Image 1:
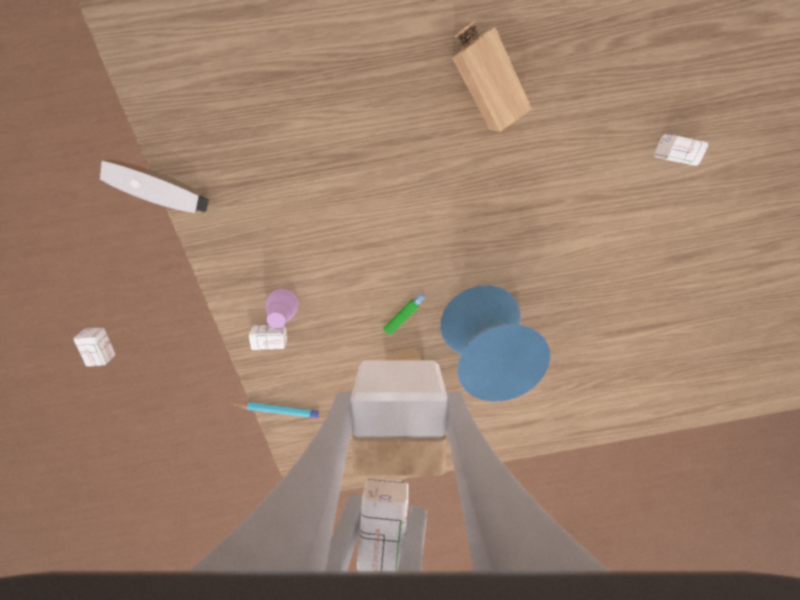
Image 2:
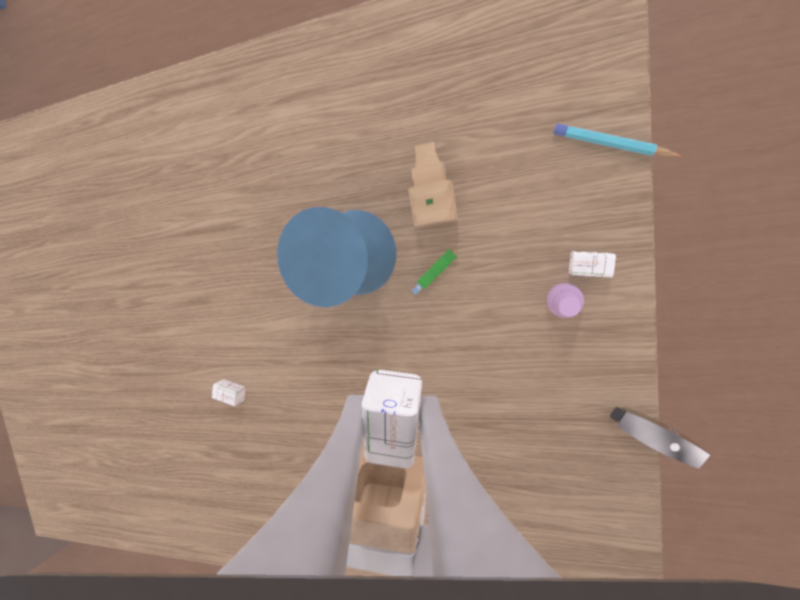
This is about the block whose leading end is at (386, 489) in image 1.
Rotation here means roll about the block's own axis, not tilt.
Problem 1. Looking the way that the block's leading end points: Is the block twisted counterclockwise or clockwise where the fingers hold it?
Clockwise

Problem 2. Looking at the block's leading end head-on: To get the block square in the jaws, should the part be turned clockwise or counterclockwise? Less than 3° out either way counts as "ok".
Clockwise
